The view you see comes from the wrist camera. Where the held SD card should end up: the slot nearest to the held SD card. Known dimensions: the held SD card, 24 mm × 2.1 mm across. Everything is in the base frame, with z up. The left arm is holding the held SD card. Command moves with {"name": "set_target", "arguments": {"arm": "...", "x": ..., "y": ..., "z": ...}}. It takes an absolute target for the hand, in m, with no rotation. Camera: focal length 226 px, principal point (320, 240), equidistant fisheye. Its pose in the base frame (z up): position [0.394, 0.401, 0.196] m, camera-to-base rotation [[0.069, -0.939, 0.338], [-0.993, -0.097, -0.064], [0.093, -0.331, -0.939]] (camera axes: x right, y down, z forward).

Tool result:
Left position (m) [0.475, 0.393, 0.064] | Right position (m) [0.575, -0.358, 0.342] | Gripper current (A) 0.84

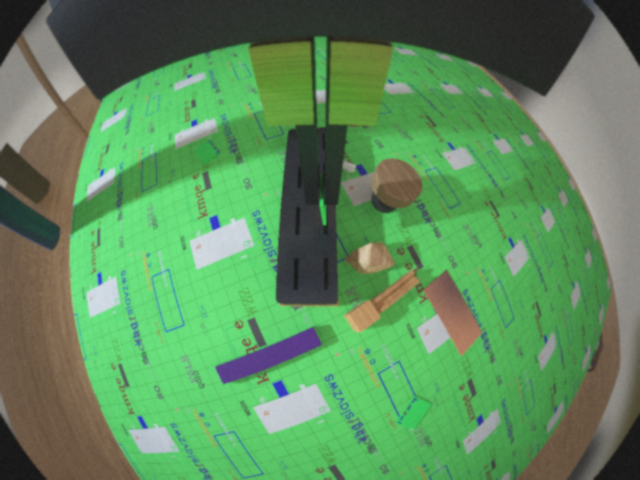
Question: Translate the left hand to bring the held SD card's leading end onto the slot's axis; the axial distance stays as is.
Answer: {"name": "set_target", "arguments": {"arm": "left", "x": 0.474, "y": 0.393, "z": 0.064}}
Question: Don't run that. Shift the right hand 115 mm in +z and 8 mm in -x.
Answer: {"name": "set_target", "arguments": {"arm": "right", "x": 0.567, "y": -0.358, "z": 0.457}}
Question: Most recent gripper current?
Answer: 0.84 A
